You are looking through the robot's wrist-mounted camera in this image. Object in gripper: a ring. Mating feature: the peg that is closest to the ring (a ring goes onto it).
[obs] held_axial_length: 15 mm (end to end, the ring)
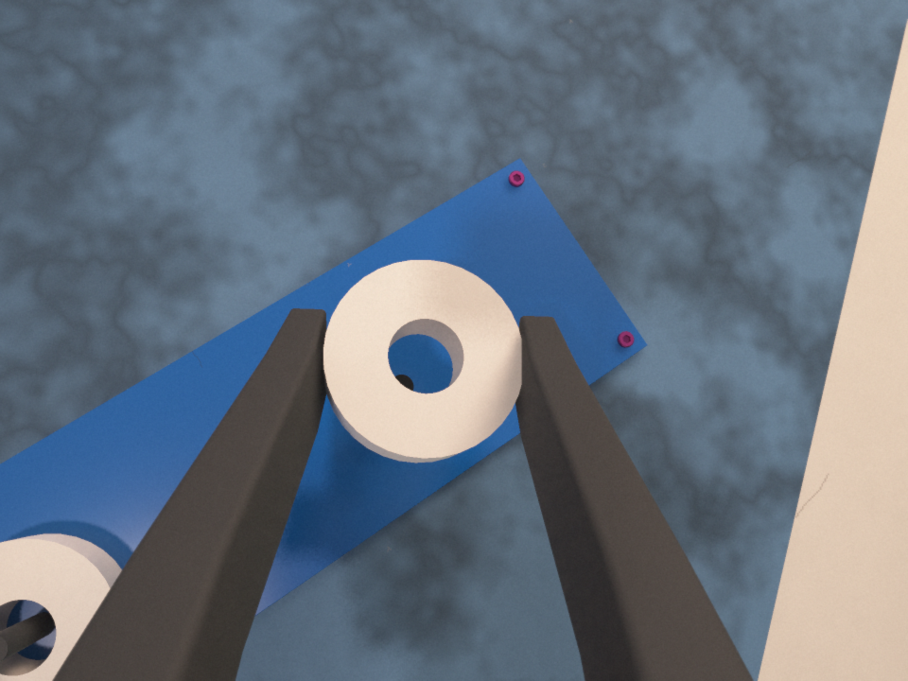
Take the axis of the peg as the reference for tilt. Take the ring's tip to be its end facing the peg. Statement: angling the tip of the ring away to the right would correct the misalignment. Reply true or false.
true

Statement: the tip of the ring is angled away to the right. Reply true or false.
false

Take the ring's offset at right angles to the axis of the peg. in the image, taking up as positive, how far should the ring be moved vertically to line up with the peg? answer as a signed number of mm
-3.6 mm

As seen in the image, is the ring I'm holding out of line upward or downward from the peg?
upward

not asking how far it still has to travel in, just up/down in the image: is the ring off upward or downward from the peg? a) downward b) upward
b

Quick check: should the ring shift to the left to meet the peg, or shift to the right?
It should shift to the left.

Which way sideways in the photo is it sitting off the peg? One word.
right

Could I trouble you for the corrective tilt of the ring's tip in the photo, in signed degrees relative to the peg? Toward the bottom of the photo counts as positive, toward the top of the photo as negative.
-4°

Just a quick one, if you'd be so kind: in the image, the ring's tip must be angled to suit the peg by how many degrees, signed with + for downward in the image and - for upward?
-4°

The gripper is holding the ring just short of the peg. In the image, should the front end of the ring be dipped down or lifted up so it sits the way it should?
up
